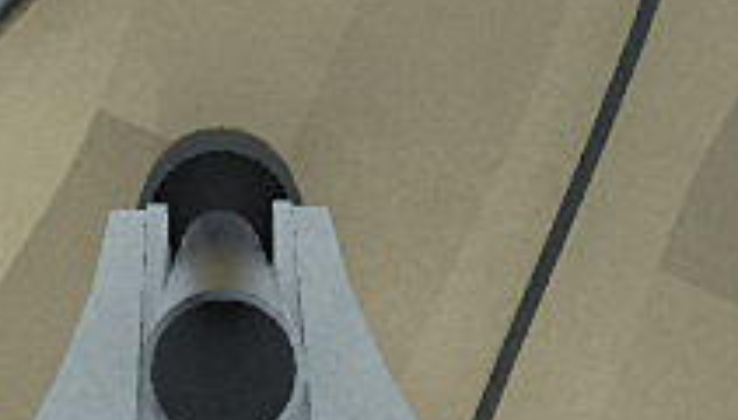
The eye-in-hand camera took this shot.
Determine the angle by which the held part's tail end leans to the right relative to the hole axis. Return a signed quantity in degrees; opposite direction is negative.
0.1
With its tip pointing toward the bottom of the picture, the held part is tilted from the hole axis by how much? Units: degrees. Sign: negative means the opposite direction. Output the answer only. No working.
0.0
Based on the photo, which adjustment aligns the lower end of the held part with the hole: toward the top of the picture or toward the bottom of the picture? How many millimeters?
Up, 3 mm
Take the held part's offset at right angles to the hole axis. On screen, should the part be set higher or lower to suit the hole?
higher
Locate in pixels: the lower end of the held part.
(220, 249)
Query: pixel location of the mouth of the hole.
(221, 222)
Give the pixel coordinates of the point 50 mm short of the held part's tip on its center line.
(221, 300)
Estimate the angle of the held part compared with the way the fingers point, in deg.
37.7°
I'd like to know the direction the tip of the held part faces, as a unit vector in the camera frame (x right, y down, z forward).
[-0.11, -0.05, 0.99]
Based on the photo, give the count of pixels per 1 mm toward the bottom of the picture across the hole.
8.8
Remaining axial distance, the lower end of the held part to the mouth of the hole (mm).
Hard to tell from nearly end-on: probably 0 to 8 mm. A look from the side would settle it.
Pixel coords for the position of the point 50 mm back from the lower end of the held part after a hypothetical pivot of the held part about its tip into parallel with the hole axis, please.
(220, 300)
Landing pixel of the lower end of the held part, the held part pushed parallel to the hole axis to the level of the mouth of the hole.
(220, 249)
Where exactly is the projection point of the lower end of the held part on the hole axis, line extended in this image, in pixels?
(221, 222)
